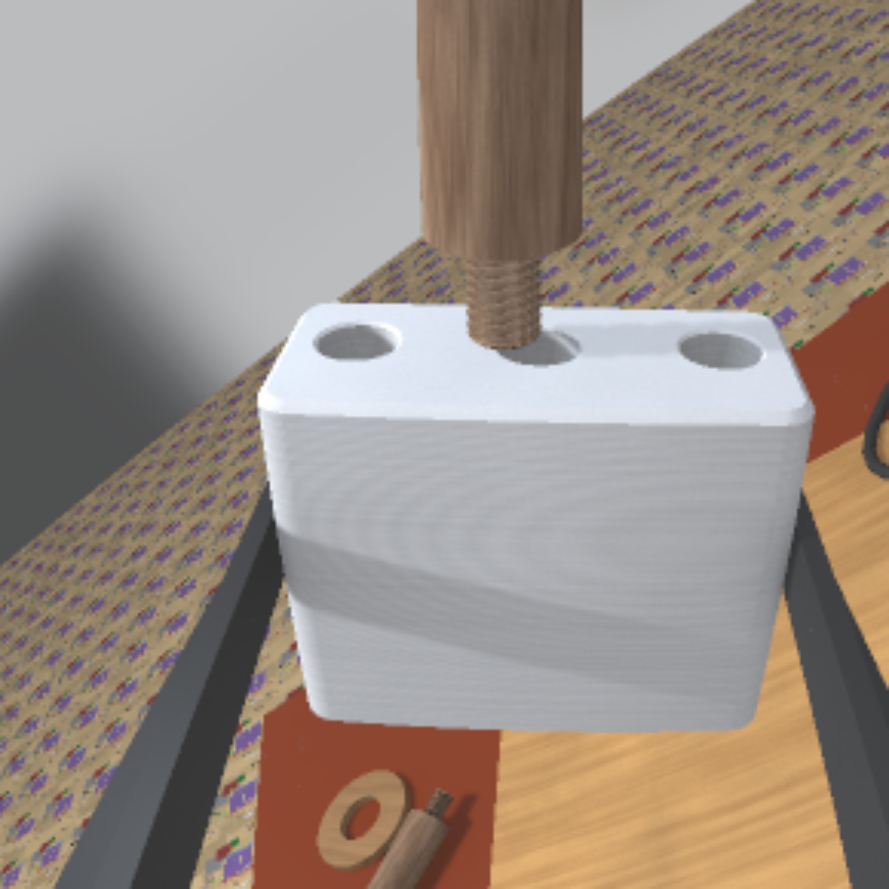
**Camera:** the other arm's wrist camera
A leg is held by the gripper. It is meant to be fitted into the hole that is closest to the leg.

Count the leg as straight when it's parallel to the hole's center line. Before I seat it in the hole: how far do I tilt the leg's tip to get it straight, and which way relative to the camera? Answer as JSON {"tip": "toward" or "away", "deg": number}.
{"tip": "toward", "deg": 3}
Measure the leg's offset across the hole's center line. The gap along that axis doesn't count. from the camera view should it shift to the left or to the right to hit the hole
to the right
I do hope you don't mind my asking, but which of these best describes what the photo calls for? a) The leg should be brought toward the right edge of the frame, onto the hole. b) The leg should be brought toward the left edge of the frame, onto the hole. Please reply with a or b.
a
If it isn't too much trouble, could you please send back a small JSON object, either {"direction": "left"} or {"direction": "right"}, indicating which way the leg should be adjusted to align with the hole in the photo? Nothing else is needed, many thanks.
{"direction": "right"}
